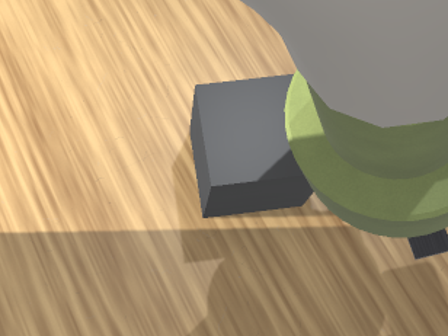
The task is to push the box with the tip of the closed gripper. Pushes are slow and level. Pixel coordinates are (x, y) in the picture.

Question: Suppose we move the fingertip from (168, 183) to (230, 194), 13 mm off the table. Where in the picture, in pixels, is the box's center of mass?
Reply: (251, 149)

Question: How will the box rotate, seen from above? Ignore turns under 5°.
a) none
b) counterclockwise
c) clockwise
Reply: b
